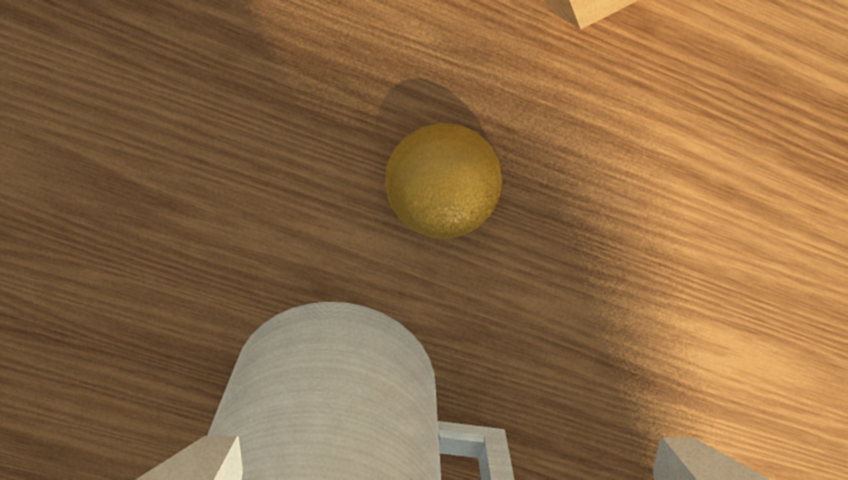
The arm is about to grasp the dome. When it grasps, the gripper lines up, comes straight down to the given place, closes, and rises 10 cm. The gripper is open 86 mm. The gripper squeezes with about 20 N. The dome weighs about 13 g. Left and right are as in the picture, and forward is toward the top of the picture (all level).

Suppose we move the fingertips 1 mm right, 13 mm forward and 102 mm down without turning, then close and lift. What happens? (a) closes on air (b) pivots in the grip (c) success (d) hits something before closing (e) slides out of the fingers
a

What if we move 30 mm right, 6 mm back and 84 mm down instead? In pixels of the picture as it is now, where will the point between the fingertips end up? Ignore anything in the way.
(528, 282)

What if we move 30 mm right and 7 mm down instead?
(587, 427)
